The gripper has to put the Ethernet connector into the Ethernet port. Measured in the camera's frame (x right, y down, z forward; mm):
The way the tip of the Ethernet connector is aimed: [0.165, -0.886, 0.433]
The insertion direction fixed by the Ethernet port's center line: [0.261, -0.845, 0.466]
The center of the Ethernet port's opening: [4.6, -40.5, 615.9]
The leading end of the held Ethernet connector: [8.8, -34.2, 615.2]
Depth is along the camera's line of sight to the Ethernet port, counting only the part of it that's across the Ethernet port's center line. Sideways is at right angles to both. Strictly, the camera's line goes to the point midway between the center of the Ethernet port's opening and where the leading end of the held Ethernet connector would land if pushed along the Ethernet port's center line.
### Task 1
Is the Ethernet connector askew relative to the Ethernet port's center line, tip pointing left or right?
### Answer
left
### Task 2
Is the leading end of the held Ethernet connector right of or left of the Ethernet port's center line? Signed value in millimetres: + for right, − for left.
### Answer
+6
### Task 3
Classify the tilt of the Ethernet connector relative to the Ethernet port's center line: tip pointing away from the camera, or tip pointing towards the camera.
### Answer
towards
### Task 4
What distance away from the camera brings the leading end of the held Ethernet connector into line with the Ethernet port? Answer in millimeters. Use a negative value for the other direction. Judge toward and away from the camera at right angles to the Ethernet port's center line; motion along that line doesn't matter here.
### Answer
-2
